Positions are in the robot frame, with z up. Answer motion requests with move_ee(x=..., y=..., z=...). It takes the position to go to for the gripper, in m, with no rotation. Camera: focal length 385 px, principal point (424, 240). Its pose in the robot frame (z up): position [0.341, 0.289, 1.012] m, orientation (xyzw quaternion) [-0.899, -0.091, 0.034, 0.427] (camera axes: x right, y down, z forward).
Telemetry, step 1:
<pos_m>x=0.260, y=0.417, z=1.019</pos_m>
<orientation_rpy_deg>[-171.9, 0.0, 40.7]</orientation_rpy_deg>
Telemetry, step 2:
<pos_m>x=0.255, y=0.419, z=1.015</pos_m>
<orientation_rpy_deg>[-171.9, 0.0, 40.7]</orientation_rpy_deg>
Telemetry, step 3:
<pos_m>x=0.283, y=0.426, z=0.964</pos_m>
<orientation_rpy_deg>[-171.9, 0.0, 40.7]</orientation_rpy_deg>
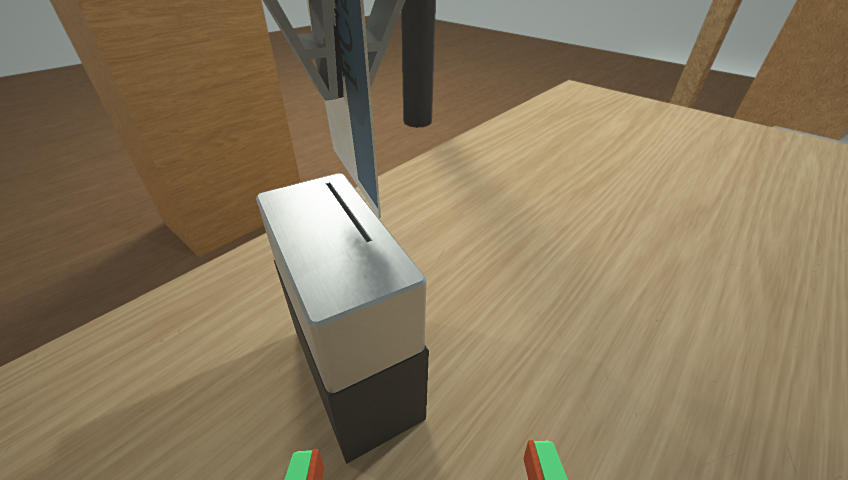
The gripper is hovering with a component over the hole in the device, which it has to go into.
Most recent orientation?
[-171.9, 0.0, 40.7]
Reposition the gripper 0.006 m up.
move_ee(x=0.283, y=0.426, z=0.970)
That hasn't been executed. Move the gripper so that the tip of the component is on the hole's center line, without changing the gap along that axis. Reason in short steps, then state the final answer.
Now at x=0.283, y=0.426, z=0.964
Move by x=-0.004, y=-0.004, z=0.000
x: 0.283 - 0.004 = 0.279
y: 0.426 - 0.004 = 0.422
z: 0.964 + 0.000 = 0.964
So: move_ee(x=0.279, y=0.422, z=0.964)
